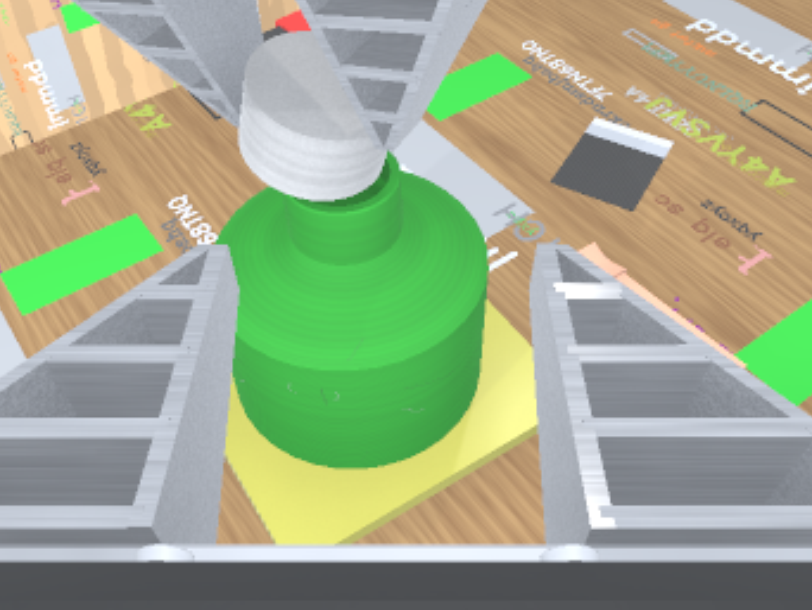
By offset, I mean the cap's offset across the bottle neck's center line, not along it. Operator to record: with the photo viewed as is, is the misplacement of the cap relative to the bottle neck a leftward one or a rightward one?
Leftward
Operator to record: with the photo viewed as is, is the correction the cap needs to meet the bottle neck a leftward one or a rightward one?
Rightward
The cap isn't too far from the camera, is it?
Yes, it is.
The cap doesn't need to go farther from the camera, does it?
No, it doesn't.
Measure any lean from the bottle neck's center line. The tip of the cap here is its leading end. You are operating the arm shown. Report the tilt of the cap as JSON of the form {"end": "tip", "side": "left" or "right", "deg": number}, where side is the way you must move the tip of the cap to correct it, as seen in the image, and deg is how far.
{"end": "tip", "side": "right", "deg": 13}
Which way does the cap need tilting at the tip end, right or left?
Right
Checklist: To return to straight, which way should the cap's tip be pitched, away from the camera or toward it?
The tip should be pitched 8° toward the camera.
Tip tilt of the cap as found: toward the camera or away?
As found, the tip is tilted 8° away from the camera.
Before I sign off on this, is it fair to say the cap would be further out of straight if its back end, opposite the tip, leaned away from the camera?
No
